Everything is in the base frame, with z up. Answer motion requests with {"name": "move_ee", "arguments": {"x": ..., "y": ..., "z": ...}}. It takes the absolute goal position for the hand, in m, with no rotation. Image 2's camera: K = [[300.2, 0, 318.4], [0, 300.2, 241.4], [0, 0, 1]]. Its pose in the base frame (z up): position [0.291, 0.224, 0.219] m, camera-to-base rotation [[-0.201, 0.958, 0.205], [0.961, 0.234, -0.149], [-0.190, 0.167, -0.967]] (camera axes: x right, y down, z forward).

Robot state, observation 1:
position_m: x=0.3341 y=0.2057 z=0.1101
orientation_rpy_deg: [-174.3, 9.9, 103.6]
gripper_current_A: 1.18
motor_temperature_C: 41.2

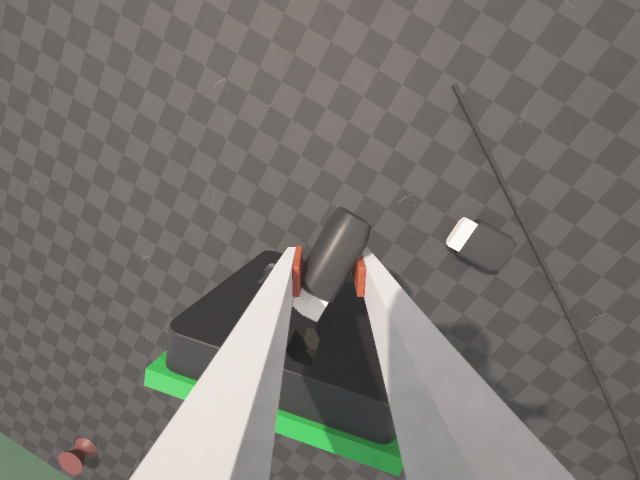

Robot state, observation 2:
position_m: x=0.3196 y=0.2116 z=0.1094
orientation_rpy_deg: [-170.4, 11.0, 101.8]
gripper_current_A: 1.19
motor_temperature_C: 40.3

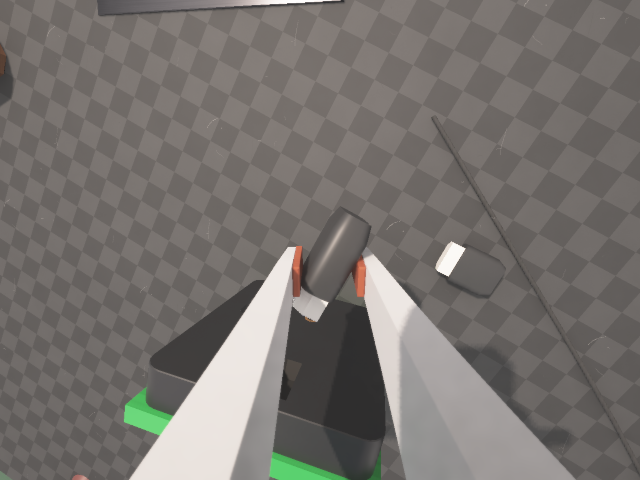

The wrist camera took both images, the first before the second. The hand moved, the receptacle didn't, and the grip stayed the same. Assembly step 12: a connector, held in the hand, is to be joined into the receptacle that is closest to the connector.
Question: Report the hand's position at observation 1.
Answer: x=0.3341 y=0.2057 z=0.1101
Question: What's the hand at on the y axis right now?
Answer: 0.2116
